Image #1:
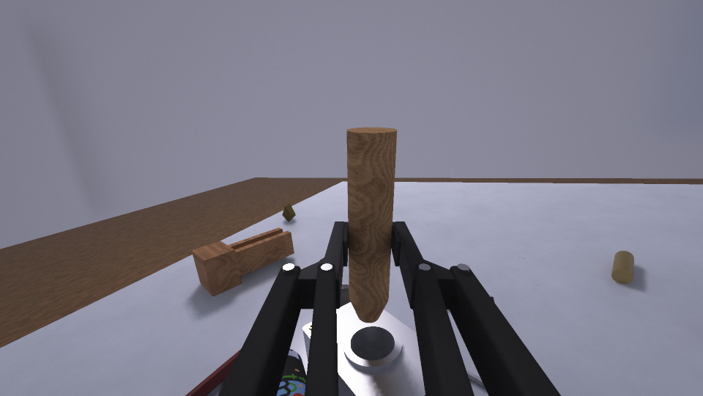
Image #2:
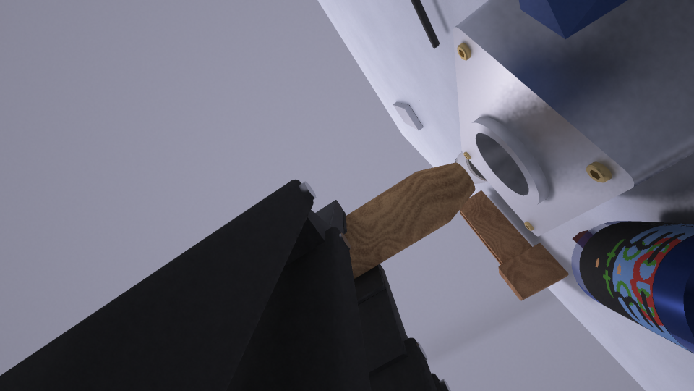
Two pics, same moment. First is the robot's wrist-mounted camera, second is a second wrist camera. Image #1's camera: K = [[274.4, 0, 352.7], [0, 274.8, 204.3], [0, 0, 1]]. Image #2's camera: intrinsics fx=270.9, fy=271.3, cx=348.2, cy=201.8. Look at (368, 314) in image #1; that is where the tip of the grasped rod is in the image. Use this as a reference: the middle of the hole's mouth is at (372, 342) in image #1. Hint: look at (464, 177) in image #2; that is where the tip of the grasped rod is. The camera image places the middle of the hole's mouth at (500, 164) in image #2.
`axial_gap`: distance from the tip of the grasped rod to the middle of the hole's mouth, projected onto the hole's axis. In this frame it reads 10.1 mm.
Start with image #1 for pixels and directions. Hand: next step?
Tilt the grasped rod's tail end 4° left and 5° away from the camera, pivoting on its leading end. Move the grasped rod 1.1 mm right and 11.9 mm toward the camera. Then push it straight in.

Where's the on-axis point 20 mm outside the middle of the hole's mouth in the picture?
(370, 313)

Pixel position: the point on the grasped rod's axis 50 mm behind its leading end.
(369, 245)

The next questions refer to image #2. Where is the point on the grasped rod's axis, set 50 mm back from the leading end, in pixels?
(358, 241)

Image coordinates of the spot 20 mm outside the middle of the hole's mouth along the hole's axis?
(450, 197)

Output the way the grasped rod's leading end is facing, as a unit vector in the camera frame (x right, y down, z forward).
[0.84, -0.53, -0.11]

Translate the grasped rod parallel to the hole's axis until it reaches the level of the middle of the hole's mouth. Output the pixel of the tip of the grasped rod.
(486, 162)

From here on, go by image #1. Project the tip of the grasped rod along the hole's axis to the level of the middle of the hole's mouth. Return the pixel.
(369, 328)
